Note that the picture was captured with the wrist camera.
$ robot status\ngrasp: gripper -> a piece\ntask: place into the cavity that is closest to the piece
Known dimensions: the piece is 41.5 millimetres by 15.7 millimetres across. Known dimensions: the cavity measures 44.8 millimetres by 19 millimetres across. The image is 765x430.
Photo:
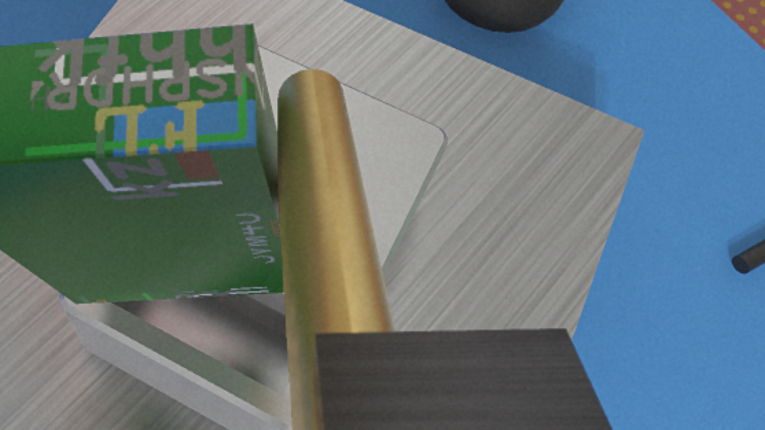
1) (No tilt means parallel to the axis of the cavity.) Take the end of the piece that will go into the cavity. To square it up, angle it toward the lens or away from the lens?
Toward the lens
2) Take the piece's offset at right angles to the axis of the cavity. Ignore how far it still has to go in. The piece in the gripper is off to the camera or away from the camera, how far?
Away from the camera, 2.4 mm.
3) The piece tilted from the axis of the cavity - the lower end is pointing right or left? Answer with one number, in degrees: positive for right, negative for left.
+9
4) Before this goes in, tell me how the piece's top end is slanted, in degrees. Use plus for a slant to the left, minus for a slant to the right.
+9°
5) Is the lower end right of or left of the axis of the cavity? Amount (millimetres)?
3.4 mm left
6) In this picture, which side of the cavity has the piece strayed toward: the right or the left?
It has strayed toward the left.
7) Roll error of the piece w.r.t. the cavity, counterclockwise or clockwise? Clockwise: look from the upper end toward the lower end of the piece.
counterclockwise
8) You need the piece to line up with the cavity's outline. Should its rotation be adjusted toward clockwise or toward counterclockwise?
It should be adjusted toward clockwise.
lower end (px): x=186, y=257
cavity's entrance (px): x=207, y=302
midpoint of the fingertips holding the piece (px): x=116, y=143
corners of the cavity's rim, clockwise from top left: x=139, y=219, x=323, y=314, x=282, y=395, x=91, y=291
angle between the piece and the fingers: 57°
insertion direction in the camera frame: [-0.04, 0.47, 0.88]
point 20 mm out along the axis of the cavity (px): x=205, y=267
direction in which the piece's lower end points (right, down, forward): [0.11, 0.38, 0.92]
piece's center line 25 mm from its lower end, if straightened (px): x=179, y=198
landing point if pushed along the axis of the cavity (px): x=190, y=293
